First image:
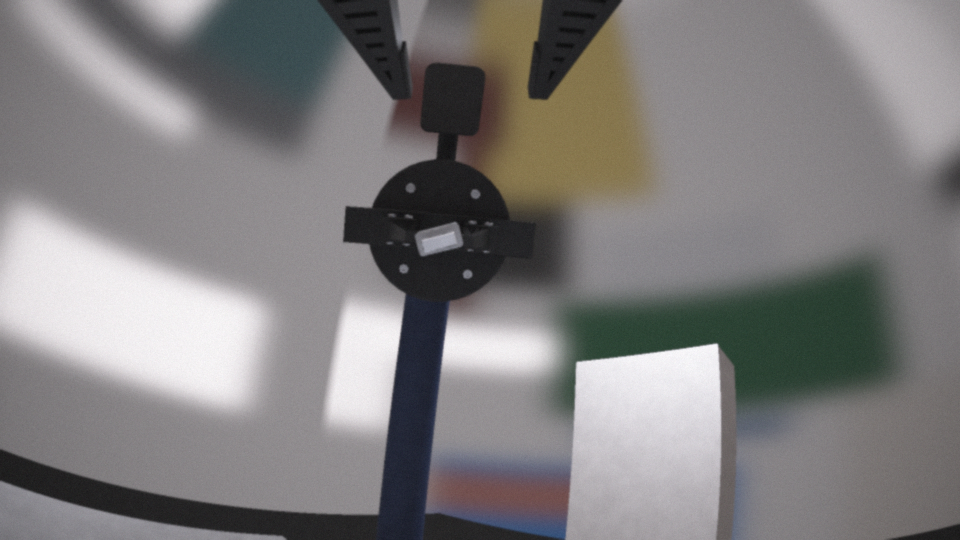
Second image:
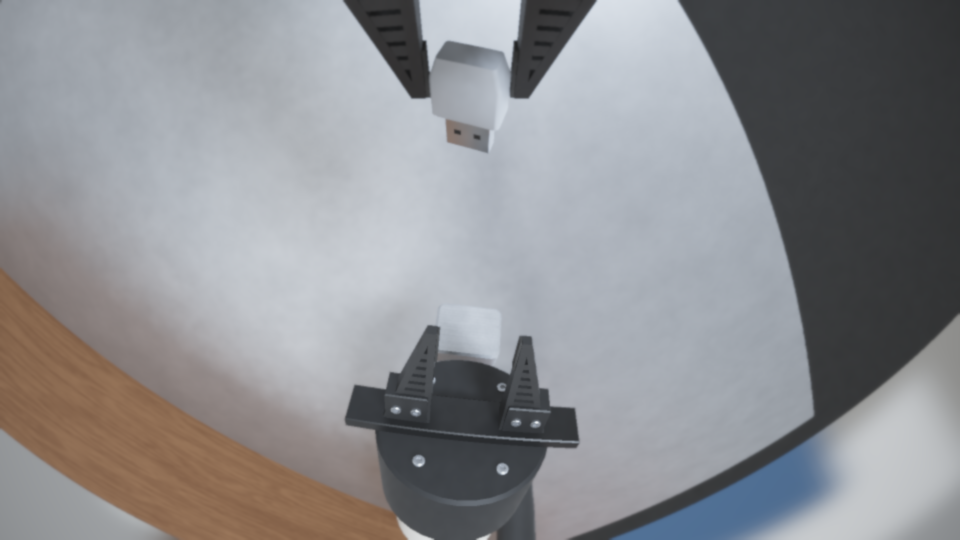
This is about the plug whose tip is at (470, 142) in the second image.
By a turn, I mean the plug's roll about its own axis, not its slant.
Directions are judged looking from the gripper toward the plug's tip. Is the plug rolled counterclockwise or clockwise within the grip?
Clockwise

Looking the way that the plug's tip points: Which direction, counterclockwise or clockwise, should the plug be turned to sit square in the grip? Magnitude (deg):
Counterclockwise, 19 degrees

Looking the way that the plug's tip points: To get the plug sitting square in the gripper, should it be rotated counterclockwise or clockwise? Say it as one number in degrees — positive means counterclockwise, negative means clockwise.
+19
